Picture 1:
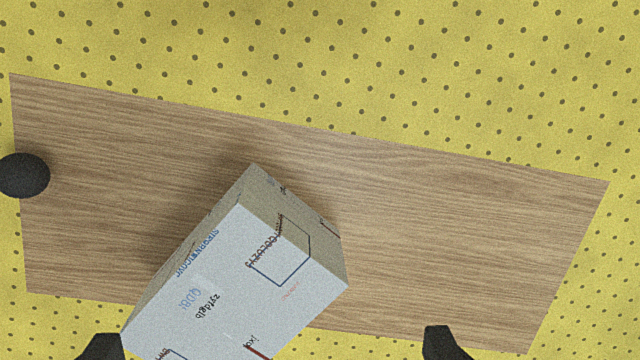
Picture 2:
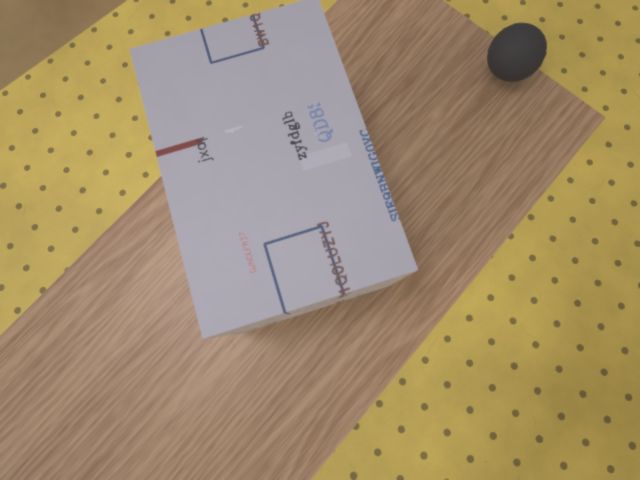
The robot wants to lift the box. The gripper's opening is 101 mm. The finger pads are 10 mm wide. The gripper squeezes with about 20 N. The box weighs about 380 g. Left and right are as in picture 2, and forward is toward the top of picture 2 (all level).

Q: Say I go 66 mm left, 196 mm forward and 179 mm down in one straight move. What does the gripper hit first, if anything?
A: The box
